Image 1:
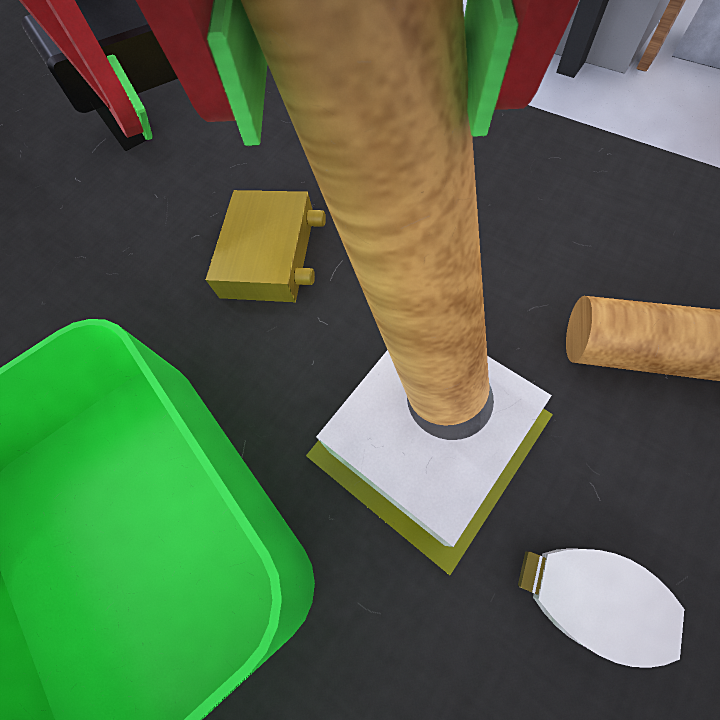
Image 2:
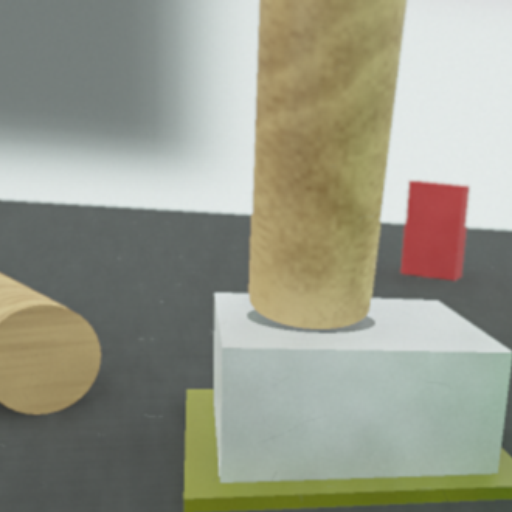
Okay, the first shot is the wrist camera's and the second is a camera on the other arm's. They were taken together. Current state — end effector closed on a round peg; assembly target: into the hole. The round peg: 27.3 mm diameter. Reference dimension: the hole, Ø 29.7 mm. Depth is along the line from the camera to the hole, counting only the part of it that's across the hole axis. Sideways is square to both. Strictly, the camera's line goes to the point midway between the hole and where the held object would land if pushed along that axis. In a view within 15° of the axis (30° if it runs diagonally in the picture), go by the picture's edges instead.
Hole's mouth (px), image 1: (449, 397)
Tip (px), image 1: (447, 387)
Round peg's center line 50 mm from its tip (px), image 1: (423, 289)
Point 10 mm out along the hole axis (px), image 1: (453, 387)
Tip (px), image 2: (310, 300)
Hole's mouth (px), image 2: (311, 318)
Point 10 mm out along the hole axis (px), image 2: (313, 275)
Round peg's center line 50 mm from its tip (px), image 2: (328, 68)
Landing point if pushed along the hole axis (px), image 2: (309, 320)
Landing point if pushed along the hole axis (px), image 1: (446, 392)
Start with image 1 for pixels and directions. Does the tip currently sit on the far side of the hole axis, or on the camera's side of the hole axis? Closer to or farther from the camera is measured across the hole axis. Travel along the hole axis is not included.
Far side
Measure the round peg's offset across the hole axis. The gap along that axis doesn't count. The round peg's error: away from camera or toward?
Away from the camera.
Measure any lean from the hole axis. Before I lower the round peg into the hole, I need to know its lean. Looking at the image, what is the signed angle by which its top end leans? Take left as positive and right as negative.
14°
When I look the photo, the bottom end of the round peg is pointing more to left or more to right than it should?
right
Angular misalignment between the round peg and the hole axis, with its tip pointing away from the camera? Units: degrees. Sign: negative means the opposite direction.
-5
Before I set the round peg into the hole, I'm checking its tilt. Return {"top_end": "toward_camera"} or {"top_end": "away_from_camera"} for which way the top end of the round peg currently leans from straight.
{"top_end": "away_from_camera"}
